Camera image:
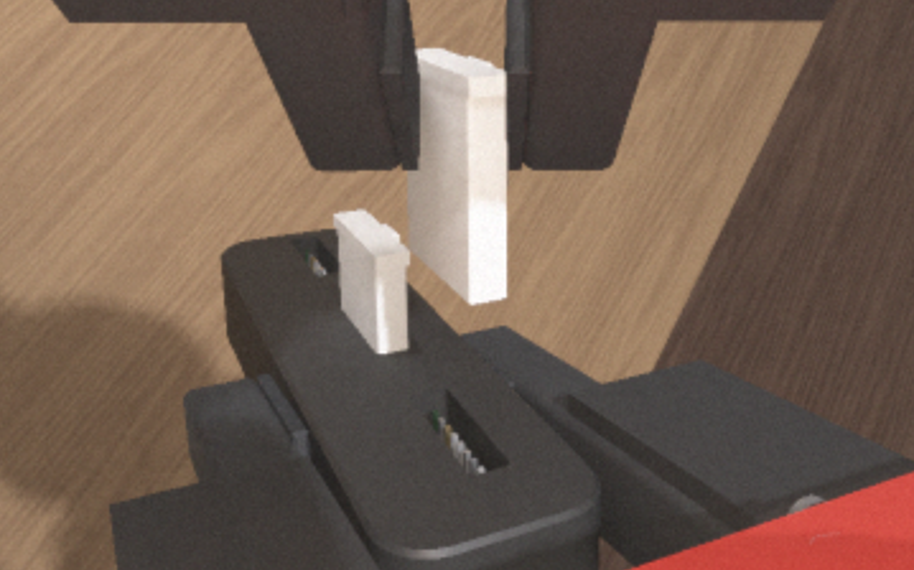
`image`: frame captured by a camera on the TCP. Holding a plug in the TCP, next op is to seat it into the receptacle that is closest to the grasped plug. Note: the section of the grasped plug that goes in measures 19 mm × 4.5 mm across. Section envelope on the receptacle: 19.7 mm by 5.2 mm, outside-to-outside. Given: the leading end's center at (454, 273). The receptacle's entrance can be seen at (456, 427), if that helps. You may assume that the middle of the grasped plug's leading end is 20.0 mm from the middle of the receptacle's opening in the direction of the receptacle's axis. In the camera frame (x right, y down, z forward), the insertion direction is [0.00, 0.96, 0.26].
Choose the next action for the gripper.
It's lined up and straight, so slide it straight in.
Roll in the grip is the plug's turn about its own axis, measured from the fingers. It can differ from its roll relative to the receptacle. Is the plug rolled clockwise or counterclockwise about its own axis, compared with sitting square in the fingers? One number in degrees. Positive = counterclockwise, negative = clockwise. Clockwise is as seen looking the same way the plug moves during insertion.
+25
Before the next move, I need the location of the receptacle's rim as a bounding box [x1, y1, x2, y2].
[408, 387, 512, 476]
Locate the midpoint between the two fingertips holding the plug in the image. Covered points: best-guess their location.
(462, 127)
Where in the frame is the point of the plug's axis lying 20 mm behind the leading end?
(452, 103)
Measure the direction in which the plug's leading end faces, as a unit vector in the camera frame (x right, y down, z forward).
[0.00, 0.97, 0.26]
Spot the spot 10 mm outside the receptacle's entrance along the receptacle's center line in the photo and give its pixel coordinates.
(455, 352)
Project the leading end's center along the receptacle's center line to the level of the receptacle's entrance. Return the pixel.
(456, 427)
